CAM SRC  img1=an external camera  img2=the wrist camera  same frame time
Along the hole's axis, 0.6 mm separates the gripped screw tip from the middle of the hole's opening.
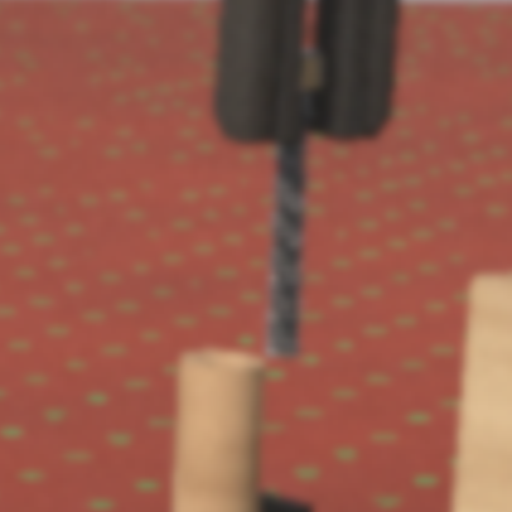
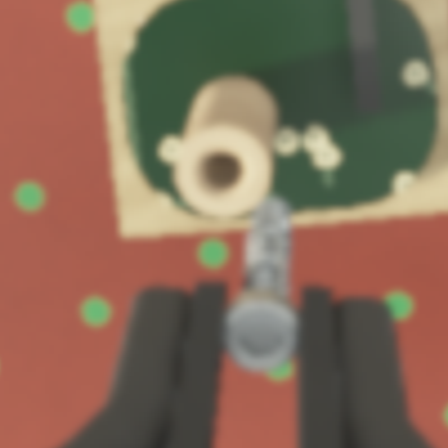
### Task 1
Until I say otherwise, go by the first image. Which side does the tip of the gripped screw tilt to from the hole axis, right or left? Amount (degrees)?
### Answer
0°
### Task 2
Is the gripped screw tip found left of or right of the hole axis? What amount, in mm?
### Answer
4.8 mm right
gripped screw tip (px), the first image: [282, 355]
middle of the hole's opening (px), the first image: [222, 359]
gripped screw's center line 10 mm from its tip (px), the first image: [287, 234]
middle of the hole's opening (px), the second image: [222, 172]
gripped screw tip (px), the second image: [272, 216]
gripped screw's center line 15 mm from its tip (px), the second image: [265, 283]
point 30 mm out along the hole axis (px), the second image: [190, 319]
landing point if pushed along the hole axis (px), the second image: [272, 213]
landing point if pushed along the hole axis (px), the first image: [282, 363]
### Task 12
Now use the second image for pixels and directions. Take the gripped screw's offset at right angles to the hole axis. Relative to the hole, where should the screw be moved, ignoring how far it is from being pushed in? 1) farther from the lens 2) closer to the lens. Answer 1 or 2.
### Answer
2
